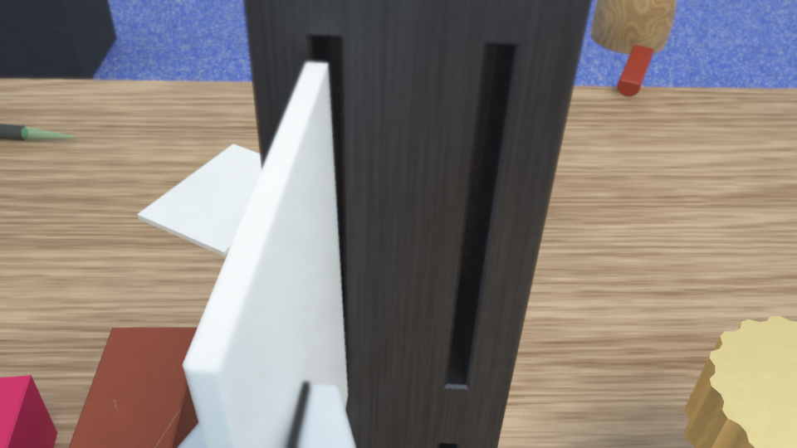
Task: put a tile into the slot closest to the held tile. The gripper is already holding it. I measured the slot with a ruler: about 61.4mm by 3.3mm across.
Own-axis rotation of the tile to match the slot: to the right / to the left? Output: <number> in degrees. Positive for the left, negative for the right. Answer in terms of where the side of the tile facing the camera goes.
-2
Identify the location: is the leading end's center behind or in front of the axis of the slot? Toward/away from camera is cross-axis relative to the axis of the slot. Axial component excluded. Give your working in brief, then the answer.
Leading end at (331, 259), slot at (331, 242)
Gap along the axis ≈ 1.3 mm
Pushed straight in, it lands at (332, 253)
Its miss has a component of 10.1 px away from the viewer
Scale that way ≈ 5.26 px/mm
Offset = 10.1 / 5.26 = 1.9 mm
=> behind
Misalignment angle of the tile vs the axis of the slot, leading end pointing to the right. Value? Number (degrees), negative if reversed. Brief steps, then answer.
Leading end at (331, 259)
20 mm back along its center line: (304, 371)
If it were straight, that would be at (313, 372)
The difference has a component of 8.8 px to the left
At about 8.41 px/mm, that's 8.8 / 8.41 = 1.0 mm
Its tail end leans asin(1.0 / 20) = 3° that way, so its leading end points to the right
=> 3
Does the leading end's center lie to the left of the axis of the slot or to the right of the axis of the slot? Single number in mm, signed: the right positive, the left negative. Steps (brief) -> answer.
Leading end at (331, 259), slot at (331, 242)
Gap along the axis ≈ 1.3 mm
Pushed straight in, it lands at (332, 253)
Its miss has a component of 2.2 px to the right
Scale that way ≈ 7.1 px/mm
Offset = 2.2 / 7.1 = 0.3 mm
=> 0.3
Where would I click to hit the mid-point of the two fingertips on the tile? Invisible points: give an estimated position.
(287, 413)
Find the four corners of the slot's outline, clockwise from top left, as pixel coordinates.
(310, 38), (338, 39), (345, 381), (326, 380)
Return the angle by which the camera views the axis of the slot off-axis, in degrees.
42
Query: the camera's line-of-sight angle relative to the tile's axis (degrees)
43
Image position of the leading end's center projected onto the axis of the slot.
(330, 248)
